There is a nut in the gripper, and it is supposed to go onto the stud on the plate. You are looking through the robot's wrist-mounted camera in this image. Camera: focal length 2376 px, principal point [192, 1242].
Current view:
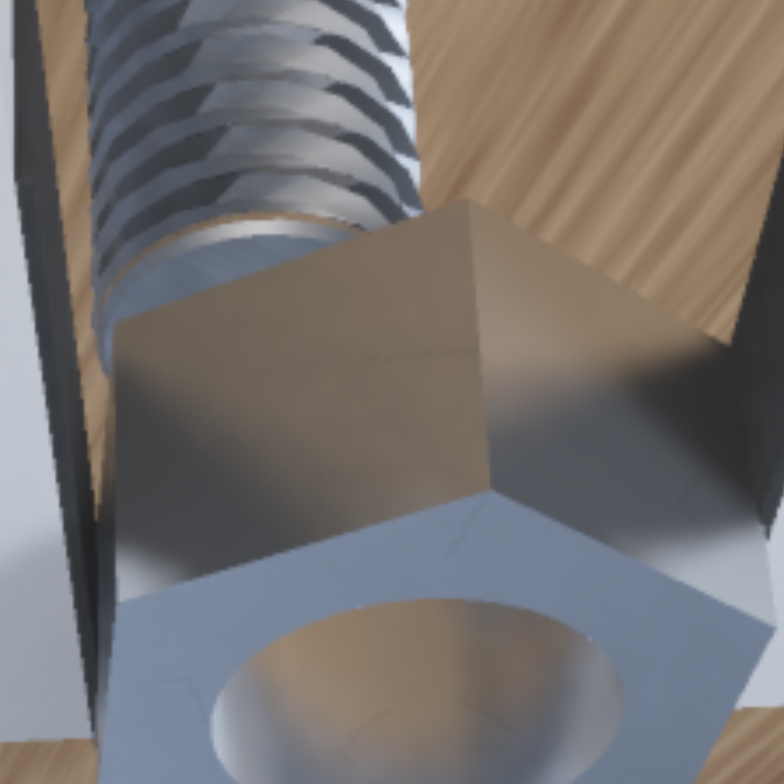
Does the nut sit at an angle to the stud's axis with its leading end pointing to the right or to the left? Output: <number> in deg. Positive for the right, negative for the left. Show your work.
Leading end at [399, 453]
10 mm back along its center line: [412, 649]
If it were straight, that would be at [414, 656]
The difference has a component of 2.3 px to the left
At about 24.06 px/mm, that's 2.3 / 24.06 = 0.1 mm
Its back end leans asin(0.1 / 10) = 1° that way, so its leading end points to the right
Answer: +1
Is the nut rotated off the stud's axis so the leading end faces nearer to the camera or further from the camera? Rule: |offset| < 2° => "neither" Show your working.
Leading end at [399, 453]
10 mm back along its center line: [412, 649]
If it were straight, that would be at [414, 656]
The difference has a component of 6.7 px nearer to the camera
At about 12.88 px/mm, that's 6.7 / 12.88 = 0.5 mm
Its back end leans asin(0.5 / 10) = 3° that way, so its leading end points further from the camera
Answer: further
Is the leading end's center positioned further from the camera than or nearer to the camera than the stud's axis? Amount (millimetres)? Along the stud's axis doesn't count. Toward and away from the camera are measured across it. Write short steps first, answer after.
Leading end at [399, 453], stud at [262, 346]
Gap along the axis ≈ 9.2 mm
Pushed straight on, it lands at [387, 278]
Its miss has a component of 56.4 px nearer to the camera
Scale that way ≈ 14.93 px/mm
Offset = 56.4 / 14.93 = 3.8 mm
Answer: nearer, 3.8 mm
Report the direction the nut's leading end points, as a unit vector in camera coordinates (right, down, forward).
[-0.02, -0.93, 0.36]
